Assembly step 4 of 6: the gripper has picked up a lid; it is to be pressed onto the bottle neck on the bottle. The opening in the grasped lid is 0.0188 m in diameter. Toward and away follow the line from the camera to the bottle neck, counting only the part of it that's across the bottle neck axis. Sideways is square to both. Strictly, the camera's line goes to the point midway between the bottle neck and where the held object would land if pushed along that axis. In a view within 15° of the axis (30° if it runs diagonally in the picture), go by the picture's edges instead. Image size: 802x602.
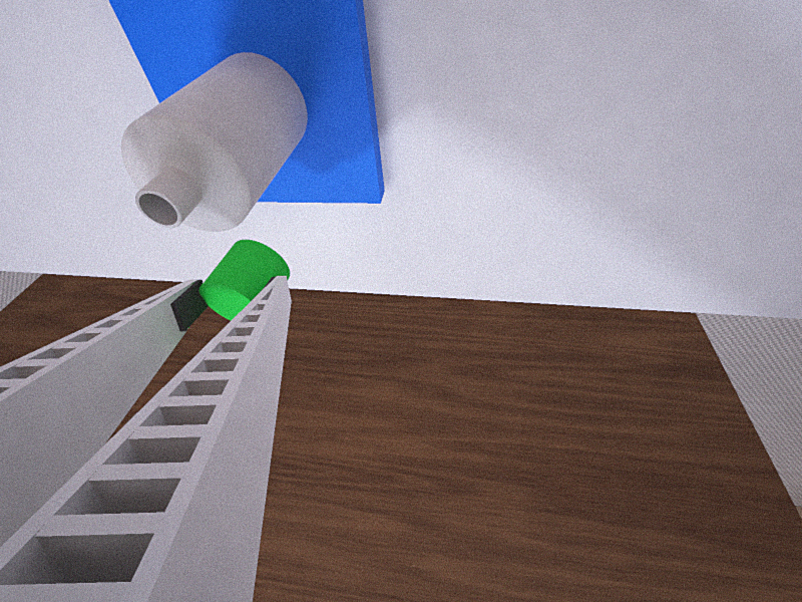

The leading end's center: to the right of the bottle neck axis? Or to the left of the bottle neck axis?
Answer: right
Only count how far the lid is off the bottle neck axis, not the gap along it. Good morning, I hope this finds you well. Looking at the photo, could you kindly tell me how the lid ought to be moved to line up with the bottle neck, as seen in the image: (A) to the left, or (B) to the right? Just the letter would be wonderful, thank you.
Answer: A
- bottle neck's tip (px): (158, 209)
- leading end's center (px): (262, 261)
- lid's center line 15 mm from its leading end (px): (241, 291)
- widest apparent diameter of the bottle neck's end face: 54 px
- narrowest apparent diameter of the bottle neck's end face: 29 px
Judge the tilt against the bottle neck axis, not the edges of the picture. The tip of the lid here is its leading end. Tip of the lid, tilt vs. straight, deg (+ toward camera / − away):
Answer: 10°
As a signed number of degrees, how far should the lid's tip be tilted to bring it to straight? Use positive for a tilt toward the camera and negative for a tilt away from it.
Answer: -10°
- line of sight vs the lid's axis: 58°
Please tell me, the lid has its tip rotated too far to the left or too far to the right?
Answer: Too far to the right.
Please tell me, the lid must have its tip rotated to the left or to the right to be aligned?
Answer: To the left.
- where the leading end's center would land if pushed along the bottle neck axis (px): (270, 247)
